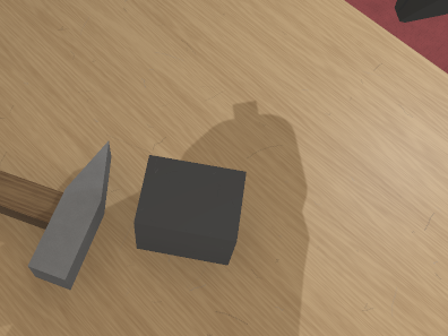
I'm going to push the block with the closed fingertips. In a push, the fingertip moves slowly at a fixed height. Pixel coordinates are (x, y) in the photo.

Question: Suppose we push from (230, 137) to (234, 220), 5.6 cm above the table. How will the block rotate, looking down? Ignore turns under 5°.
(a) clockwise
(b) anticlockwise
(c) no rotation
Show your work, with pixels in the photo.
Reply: In the photo, it goes mostly down.
The center of mass is at (189, 211). Projected to the push's height, it's at (191, 200).
The push's line passes right of the center of mass.
Pushing down, right of the center of mass, turns it clockwise.
Answer: a
